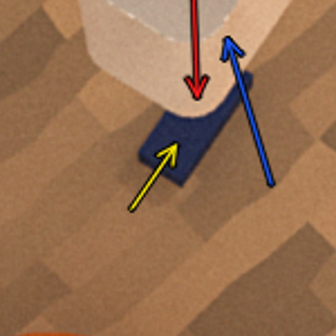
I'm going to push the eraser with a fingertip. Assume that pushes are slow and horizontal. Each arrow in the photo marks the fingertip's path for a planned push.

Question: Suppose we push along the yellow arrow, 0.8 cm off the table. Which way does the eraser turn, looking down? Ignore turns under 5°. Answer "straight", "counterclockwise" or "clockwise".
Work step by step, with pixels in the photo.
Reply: The push goes from (131, 208) to (175, 145).
In the photo, it goes mostly up.
The center of mass is at (195, 118).
The push's line passes through the center of mass.
Pushing up, through the center of mass, slides it with almost no turn.
Answer: straight
